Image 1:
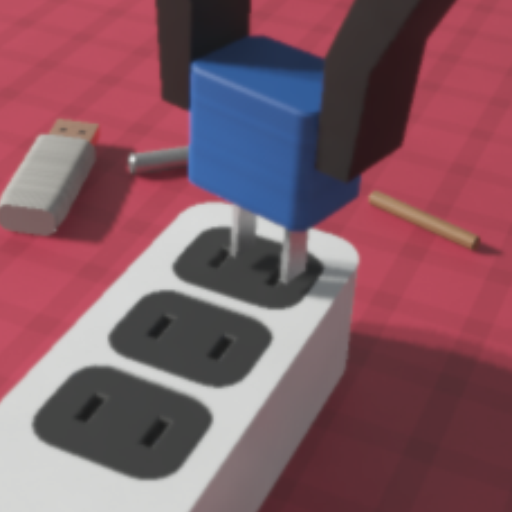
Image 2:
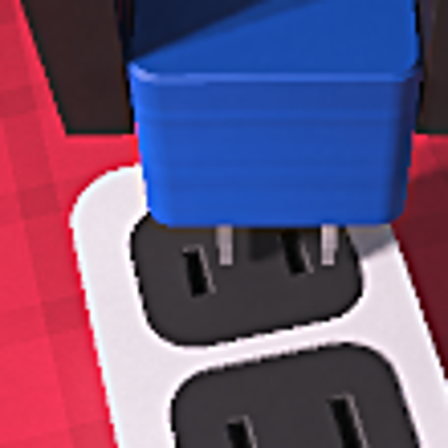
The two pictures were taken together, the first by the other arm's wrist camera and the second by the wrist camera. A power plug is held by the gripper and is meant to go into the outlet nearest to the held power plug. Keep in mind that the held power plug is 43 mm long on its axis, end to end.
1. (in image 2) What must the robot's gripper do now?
Roll the power plug 14.0 deg counterclockwise, as seen from its back end. Move the power plug 4.0 mm left and 0.8 mm towards the camera. Then slide it straight in.
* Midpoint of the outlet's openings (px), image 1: (248, 266)
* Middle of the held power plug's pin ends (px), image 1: (267, 264)
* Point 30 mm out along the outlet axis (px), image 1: (256, 137)
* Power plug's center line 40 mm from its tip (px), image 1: (281, 85)
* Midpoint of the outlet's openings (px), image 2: (245, 260)
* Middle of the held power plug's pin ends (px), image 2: (277, 245)
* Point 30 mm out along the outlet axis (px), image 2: (240, 106)
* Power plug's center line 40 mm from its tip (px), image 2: (275, 21)
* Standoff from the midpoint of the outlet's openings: 2.0 mm
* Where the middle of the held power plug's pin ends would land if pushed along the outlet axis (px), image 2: (277, 254)
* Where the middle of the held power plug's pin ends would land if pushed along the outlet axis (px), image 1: (266, 272)
